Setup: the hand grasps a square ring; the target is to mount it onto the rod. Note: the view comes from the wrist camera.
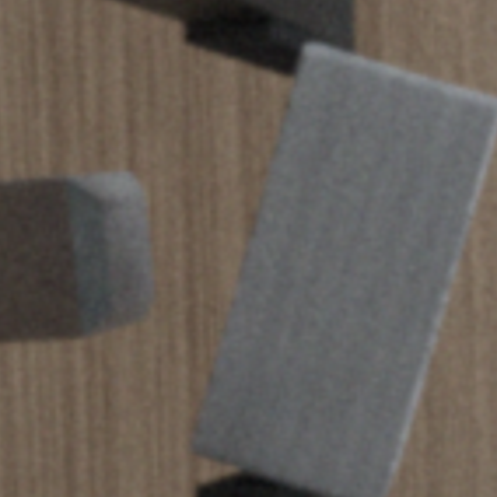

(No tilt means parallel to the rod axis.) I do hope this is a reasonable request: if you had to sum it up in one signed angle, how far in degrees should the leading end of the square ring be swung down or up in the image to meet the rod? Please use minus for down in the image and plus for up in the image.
-20°
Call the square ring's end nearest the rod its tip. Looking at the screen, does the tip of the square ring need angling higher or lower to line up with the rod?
Lower
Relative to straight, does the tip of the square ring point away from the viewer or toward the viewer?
toward
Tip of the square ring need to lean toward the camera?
No
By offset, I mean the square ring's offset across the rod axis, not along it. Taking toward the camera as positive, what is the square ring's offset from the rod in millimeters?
5 mm
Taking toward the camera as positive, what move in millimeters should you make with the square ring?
-5 mm
